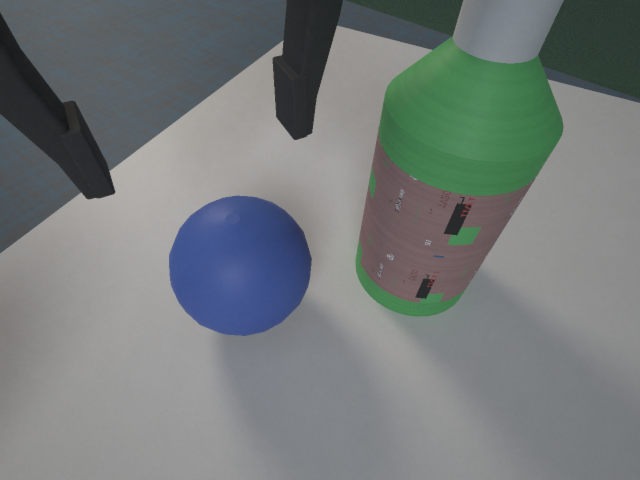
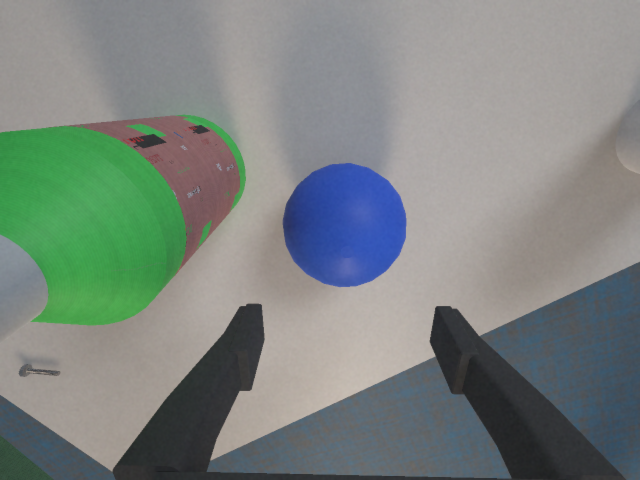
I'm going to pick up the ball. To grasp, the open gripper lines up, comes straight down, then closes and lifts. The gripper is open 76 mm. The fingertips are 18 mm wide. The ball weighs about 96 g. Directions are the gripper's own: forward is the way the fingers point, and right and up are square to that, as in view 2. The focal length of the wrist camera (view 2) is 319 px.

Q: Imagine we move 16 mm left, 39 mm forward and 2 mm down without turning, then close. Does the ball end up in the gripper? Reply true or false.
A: false

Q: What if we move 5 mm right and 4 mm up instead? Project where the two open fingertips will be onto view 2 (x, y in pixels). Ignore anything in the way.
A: (274, 315) and (445, 317)

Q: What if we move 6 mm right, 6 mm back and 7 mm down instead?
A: (275, 344) and (447, 346)

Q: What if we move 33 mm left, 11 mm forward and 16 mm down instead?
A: (204, 332) and (354, 334)

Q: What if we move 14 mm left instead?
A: (231, 321) and (399, 323)
